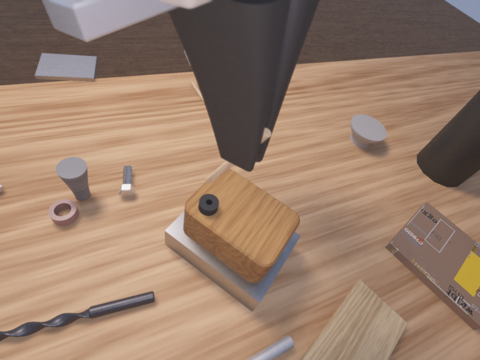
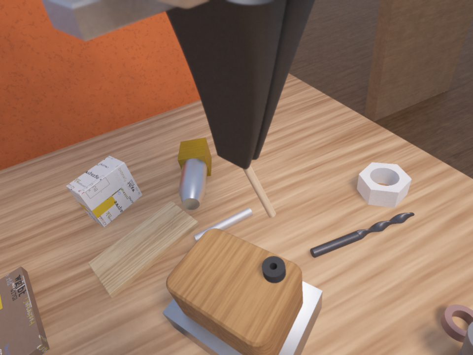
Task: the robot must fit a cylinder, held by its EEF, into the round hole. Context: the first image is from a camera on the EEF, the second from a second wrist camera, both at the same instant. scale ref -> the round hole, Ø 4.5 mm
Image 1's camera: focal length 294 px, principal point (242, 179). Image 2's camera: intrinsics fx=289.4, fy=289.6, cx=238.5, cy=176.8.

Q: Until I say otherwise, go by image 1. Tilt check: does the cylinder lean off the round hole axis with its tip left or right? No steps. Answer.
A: Left
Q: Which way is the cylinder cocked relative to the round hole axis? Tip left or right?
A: Left
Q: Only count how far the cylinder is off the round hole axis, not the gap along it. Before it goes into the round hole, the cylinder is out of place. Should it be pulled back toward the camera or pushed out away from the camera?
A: Pushed out
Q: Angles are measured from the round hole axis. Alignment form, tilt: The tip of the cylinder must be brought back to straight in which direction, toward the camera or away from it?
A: The tip must be brought back 13.4° toward the camera.
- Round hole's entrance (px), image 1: (209, 202)
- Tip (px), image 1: (208, 180)
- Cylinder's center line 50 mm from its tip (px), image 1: (253, 143)
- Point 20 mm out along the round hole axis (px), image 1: (212, 185)
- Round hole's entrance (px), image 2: (273, 266)
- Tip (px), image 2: (272, 215)
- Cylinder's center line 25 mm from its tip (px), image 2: (251, 176)
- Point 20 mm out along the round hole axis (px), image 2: (270, 246)
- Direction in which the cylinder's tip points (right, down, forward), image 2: [0.45, 0.80, 0.39]
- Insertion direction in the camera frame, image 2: [0.17, 0.74, 0.66]
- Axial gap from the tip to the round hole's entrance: 35.7 mm
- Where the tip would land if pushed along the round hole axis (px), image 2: (277, 253)
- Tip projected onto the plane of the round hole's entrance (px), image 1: (203, 211)
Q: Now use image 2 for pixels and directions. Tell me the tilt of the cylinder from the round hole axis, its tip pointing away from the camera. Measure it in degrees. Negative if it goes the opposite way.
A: -15.5
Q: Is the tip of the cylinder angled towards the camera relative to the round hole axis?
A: Yes
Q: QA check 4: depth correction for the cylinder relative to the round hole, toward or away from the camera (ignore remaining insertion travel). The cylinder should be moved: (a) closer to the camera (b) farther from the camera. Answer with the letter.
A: a
